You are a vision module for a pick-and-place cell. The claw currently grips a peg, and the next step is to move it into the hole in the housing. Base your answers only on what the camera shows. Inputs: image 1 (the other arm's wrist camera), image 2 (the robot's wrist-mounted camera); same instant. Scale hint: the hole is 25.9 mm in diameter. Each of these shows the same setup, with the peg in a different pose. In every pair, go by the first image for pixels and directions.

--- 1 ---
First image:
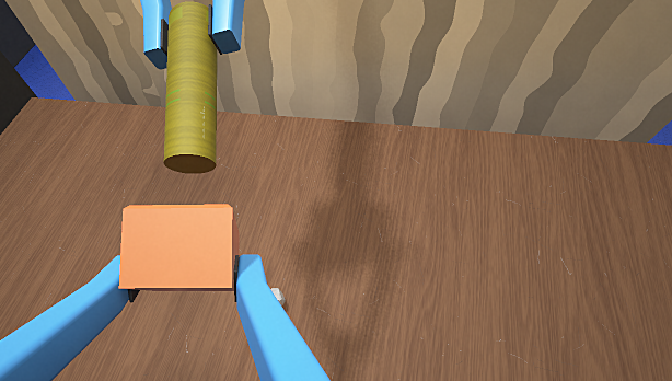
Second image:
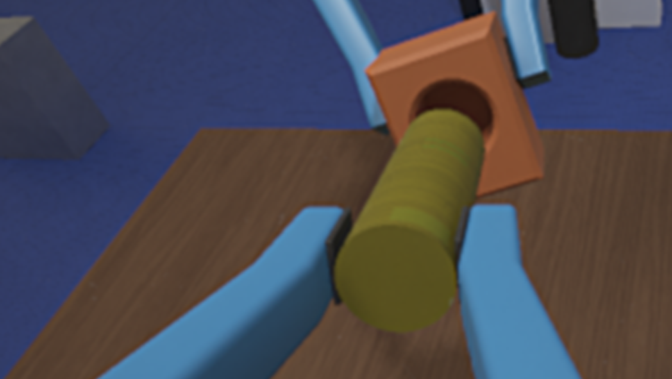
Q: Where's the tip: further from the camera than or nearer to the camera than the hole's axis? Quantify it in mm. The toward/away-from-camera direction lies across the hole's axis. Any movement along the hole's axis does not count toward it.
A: 0.0 mm
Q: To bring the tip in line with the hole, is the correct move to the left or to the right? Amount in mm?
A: 0.0 mm
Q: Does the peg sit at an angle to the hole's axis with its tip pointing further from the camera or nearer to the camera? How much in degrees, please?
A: 0°
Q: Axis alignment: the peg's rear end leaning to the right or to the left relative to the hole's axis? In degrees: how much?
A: 0°
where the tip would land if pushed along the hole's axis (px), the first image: (188,218)
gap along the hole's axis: 25.6 mm

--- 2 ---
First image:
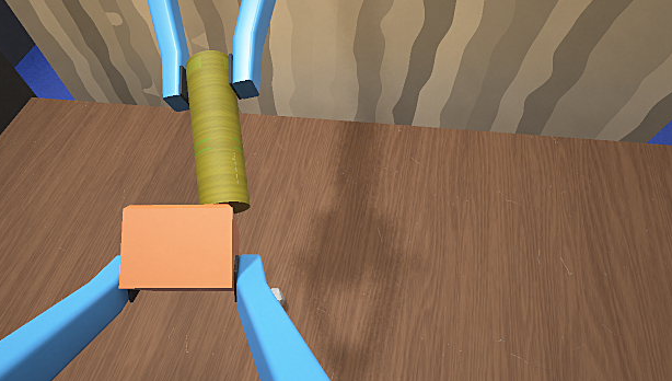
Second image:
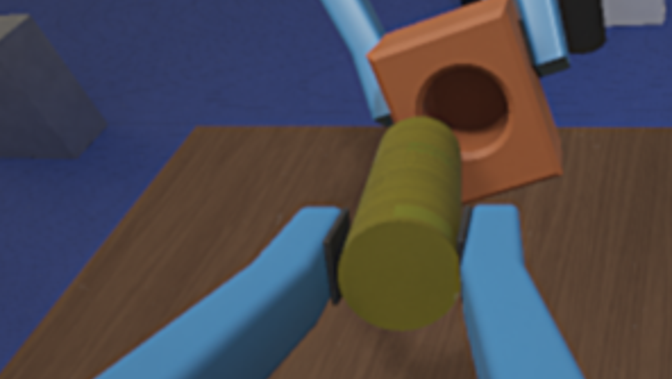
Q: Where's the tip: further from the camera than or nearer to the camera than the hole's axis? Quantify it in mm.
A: 4.6 mm further
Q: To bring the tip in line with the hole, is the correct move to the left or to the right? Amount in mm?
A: 16.8 mm left
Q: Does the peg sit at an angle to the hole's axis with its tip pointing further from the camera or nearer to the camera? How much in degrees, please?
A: 1° nearer
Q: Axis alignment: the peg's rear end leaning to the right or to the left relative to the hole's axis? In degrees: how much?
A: 6° left
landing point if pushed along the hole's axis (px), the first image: (225,221)
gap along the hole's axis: 5.8 mm

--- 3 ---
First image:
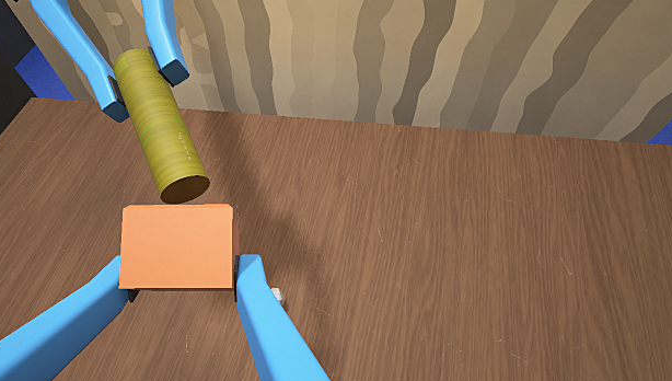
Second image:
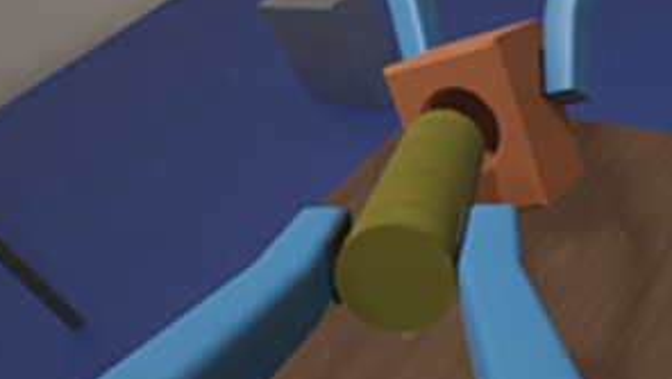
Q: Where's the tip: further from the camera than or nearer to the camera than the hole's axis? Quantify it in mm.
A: 1.5 mm further
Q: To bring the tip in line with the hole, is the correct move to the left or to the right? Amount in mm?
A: 1.8 mm right
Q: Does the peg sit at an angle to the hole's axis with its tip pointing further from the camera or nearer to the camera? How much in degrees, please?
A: 11° nearer
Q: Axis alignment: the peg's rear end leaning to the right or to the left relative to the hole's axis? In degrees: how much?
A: 21° left
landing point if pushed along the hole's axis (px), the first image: (185,218)
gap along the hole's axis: 13.5 mm

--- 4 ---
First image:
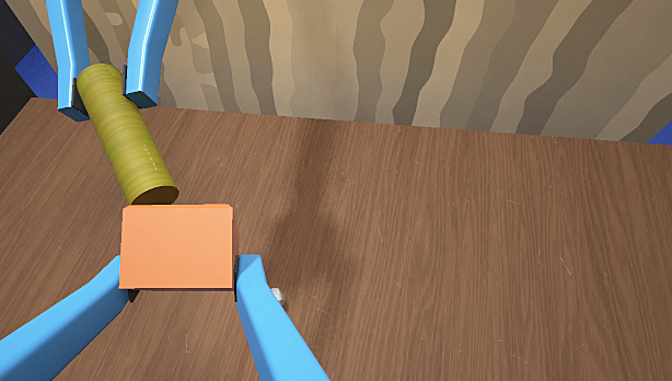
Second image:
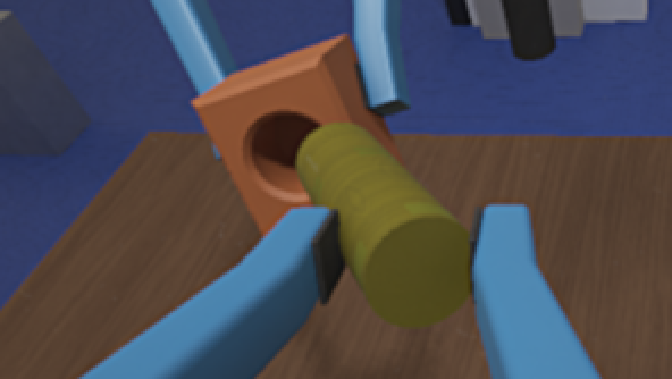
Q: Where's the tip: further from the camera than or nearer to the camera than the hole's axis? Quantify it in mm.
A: 7.8 mm further
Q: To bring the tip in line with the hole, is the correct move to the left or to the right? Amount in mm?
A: 15.6 mm right
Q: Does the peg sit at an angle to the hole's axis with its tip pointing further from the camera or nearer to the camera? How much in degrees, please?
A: 13° nearer
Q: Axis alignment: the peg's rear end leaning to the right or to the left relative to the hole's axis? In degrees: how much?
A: 24° left
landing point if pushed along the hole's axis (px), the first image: (154,220)
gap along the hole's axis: 9.4 mm
